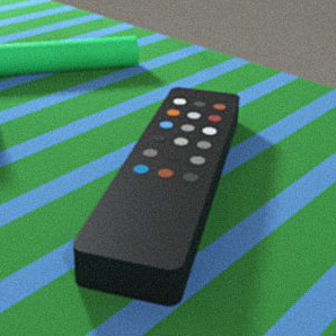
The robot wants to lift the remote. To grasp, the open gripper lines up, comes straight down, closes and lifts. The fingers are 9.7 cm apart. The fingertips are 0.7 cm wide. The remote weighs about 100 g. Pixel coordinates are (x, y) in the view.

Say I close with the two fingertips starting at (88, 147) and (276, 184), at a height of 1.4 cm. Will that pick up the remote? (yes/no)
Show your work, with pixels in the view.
Way in: clear.
The fingers overlap it by 0.4 cm from their tips.
Width at the pads: 4.3 cm
Once gripped, the pads press on it head-on.
Weight: about 100 g
Center of mass: (175, 168), 0.5 cm horizontally from the middle of where it's gripped
The pads can hold that.
Answer: yes
